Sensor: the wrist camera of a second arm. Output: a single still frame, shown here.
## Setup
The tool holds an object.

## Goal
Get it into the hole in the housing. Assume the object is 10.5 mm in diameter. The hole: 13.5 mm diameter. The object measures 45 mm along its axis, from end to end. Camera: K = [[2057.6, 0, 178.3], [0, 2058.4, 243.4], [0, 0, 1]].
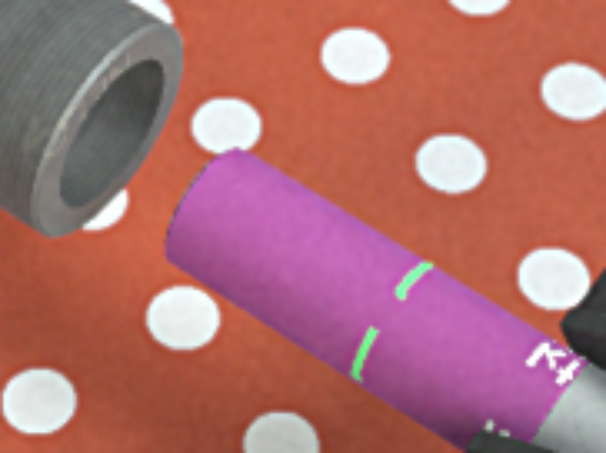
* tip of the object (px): [201, 202]
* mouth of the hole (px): [113, 134]
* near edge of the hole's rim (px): [85, 116]
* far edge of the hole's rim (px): [138, 150]
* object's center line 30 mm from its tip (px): [530, 410]
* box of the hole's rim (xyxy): [59, 59, 164, 207]
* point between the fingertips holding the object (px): [532, 412]
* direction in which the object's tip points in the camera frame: [-0.80, -0.51, 0.31]
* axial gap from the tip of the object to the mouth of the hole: 8.9 mm
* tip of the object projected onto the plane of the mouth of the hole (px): [111, 146]

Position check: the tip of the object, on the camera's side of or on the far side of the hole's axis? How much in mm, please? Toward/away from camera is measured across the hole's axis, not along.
far side, 1.1 mm

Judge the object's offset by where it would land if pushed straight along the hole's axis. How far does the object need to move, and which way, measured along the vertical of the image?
0.9 mm toward the top

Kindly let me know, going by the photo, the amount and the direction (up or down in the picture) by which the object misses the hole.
Down, 0.9 mm

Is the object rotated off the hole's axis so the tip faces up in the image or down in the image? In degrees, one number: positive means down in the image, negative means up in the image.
0
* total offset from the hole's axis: 1.4 mm
